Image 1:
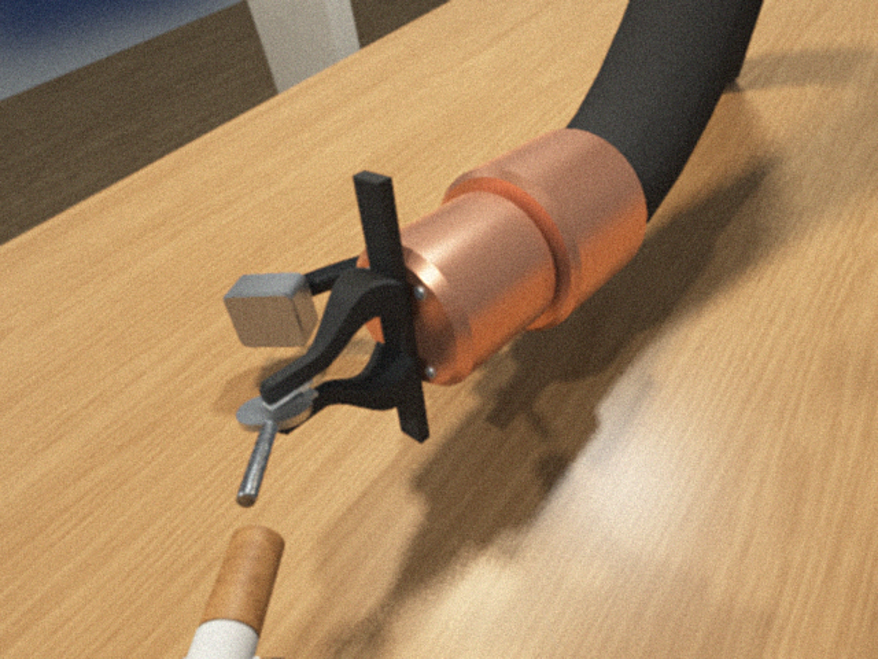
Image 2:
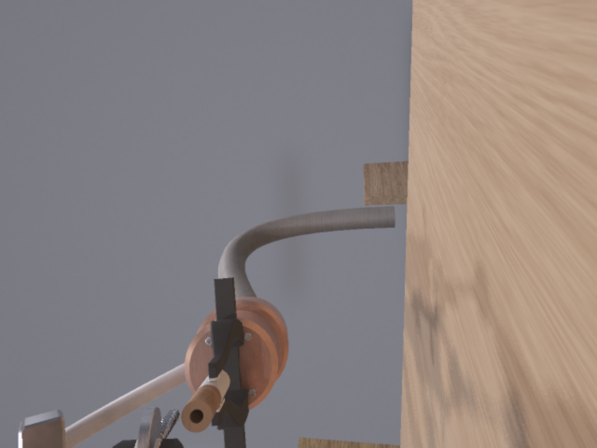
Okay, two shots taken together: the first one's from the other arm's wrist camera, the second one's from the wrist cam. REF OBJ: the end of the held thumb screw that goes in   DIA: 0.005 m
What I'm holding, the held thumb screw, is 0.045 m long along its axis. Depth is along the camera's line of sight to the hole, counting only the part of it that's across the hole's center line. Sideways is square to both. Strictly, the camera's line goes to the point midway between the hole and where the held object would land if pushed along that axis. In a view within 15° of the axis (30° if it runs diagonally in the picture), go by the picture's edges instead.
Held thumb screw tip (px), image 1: [245, 501]
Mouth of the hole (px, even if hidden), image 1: [258, 542]
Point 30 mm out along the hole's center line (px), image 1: [288, 449]
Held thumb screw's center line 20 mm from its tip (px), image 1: [263, 447]
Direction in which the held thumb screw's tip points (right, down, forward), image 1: [0.08, 0.45, -0.89]
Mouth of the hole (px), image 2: [196, 416]
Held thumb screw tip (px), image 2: [173, 415]
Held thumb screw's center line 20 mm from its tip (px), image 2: [162, 430]
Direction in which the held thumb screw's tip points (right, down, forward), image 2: [-0.13, 0.23, 0.96]
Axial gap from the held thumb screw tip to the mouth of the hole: 6 mm
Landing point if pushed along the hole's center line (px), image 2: [178, 409]
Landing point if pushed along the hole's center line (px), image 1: [237, 522]

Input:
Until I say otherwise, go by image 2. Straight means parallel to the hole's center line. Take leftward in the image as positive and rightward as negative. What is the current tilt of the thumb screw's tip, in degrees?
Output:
5°

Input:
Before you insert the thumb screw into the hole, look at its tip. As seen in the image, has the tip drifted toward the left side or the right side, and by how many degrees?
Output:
The left side, 5 degrees

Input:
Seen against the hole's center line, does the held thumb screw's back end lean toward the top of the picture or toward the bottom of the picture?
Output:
Up

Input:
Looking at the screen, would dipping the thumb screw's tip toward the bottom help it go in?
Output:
No

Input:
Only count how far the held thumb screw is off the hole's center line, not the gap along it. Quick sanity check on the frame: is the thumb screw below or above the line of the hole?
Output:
Above

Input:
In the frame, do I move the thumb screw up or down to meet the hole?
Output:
down

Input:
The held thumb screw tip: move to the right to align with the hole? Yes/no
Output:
Yes

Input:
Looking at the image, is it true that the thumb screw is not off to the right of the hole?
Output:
Yes

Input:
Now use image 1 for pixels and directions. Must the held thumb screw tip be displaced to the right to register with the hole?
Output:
Yes

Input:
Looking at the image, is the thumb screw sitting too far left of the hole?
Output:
Yes

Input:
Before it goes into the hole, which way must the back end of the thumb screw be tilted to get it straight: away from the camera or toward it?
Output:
The back end must be tilted 7° toward the camera.

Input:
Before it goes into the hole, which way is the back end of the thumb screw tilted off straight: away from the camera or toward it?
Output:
The back end is tilted 7° away from the camera.
